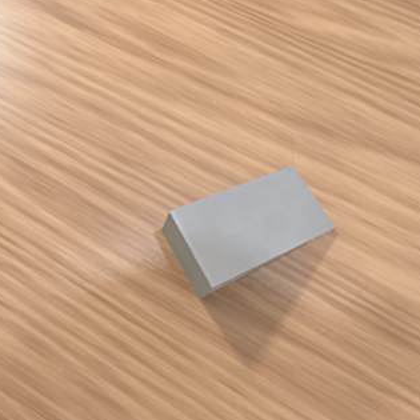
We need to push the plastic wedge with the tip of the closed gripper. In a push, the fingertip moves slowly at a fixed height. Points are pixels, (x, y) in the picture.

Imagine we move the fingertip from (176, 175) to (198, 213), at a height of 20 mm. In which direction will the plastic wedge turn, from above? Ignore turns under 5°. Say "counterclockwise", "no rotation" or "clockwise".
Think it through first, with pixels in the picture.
In the picture, it goes mostly down.
The center of mass is at (234, 233). Projected to the push's height, it's at (239, 227).
The push's line passes left of the center of mass.
Pushing down, left of the center of mass, turns it counterclockwise.
Answer: counterclockwise
